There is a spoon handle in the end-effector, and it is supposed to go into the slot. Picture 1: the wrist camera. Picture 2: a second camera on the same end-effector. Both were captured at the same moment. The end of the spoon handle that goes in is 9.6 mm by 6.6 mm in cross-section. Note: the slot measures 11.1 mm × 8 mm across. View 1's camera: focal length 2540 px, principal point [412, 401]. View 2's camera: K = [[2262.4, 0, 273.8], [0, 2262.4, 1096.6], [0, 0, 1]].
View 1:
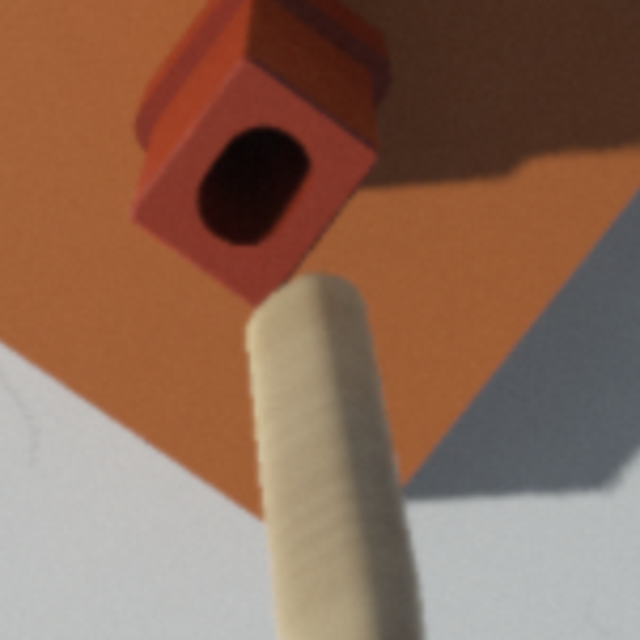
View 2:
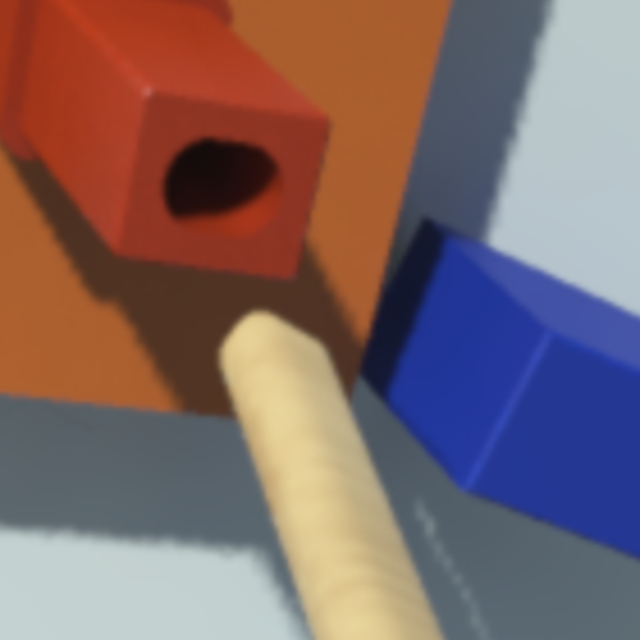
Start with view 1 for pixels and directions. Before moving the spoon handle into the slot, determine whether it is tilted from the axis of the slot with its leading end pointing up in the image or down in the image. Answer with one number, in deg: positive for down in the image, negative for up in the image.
-9
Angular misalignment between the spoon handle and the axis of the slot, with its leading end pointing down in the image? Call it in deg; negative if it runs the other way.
-9
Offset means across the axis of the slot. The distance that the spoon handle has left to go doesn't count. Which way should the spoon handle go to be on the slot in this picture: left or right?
left
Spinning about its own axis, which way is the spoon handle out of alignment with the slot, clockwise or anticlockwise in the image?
It's out clockwise.
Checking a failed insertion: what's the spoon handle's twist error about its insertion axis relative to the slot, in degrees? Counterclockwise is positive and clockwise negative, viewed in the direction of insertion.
-20°
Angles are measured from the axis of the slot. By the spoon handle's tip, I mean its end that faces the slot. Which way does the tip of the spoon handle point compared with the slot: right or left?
Left
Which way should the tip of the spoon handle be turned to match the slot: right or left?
Right
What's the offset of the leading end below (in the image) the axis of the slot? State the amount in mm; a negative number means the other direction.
4.5
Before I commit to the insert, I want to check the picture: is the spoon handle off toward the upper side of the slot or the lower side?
It's off toward the lower side in the picture.
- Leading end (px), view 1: [303, 301]
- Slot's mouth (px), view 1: [254, 186]
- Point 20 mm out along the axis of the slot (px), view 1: [248, 244]
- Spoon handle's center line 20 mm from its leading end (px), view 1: [321, 420]
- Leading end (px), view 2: [267, 340]
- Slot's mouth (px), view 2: [223, 188]
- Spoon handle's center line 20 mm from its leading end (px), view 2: [315, 470]
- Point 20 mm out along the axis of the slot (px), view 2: [295, 266]
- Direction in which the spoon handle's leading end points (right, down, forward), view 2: [-0.19, -0.72, 0.67]
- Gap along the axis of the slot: 20.2 mm
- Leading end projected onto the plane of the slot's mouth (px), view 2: [197, 257]
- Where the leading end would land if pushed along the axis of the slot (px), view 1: [304, 237]
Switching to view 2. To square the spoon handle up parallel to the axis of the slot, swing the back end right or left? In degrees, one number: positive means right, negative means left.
7
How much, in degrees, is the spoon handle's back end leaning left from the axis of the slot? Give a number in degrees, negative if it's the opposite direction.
7
